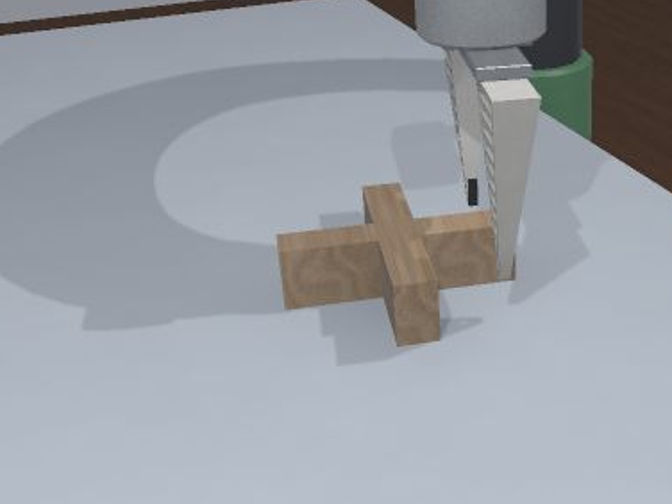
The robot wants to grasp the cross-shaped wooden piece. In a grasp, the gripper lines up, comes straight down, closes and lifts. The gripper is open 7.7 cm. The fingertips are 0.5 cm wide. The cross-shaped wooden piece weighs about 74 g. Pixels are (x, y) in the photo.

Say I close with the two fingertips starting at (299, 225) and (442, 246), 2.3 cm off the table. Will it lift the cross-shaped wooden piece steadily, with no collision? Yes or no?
No
